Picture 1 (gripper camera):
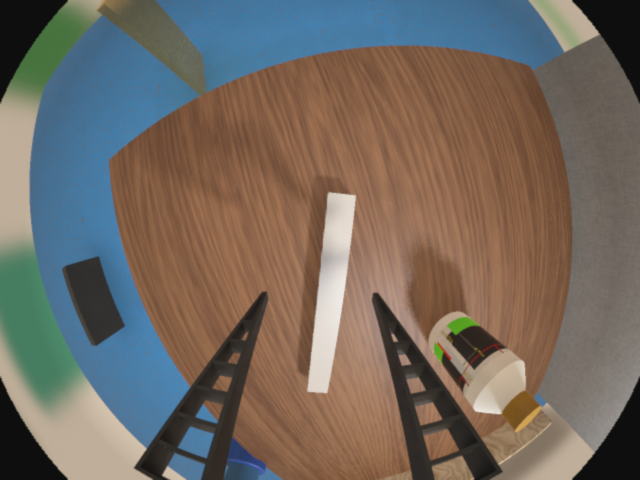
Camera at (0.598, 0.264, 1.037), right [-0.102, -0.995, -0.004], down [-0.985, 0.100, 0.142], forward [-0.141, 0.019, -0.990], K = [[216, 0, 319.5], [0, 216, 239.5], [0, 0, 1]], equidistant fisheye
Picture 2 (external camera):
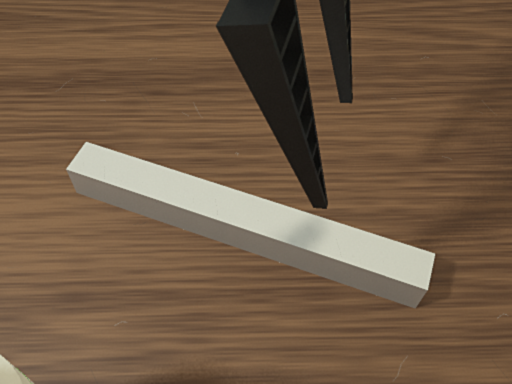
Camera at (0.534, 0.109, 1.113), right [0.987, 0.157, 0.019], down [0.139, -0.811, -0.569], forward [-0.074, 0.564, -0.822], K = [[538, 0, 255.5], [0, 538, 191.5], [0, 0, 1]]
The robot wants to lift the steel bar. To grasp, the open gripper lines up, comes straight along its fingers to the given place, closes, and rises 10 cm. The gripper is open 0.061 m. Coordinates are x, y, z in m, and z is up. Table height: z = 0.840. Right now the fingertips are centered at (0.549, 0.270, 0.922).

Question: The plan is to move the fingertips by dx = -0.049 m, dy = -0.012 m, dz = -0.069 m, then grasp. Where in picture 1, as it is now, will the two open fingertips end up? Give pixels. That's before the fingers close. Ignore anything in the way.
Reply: (305, 313) and (369, 312)

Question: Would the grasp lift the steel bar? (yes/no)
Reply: yes
